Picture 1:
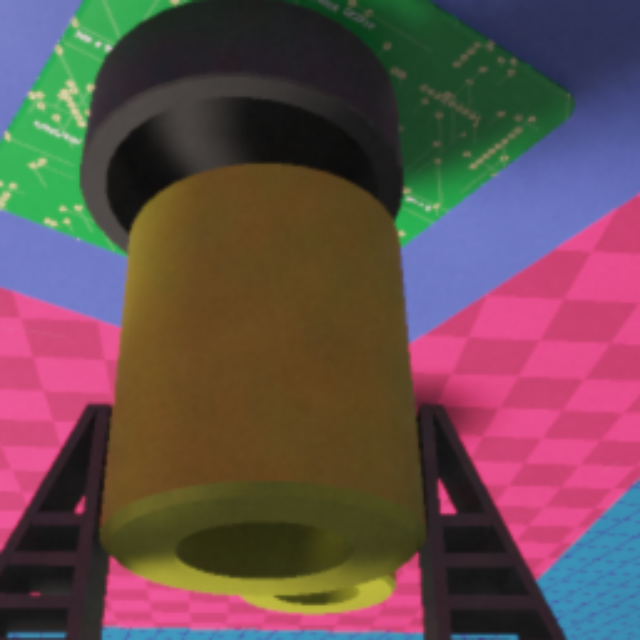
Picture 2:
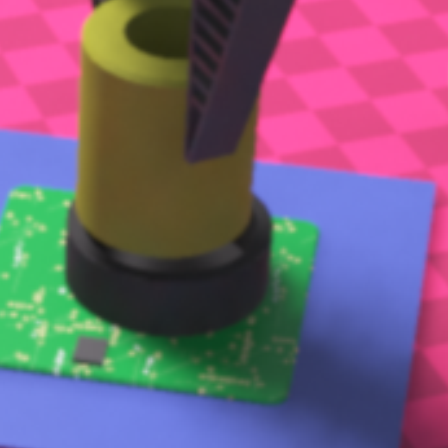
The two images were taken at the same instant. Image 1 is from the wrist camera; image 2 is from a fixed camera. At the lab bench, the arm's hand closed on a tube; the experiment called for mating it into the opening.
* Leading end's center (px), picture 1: (265, 256)
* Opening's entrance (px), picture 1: (243, 199)
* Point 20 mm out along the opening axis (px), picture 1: (239, 311)
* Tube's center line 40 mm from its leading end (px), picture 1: (264, 513)
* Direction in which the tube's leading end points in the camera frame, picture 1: [-0.01, -0.86, 0.51]
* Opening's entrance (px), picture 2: (170, 221)
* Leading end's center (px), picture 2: (162, 205)
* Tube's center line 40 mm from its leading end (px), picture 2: (172, 52)
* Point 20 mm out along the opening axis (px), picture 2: (175, 147)
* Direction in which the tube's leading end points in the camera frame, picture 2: [-0.01, 0.76, 0.65]
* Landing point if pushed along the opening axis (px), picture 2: (161, 232)
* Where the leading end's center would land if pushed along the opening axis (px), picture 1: (266, 216)
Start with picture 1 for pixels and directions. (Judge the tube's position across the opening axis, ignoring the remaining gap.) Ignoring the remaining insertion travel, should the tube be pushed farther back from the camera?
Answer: No.
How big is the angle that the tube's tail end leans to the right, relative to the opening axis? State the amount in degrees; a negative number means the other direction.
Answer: 1
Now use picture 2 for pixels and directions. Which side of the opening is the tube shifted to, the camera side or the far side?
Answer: The camera side, 5 mm.
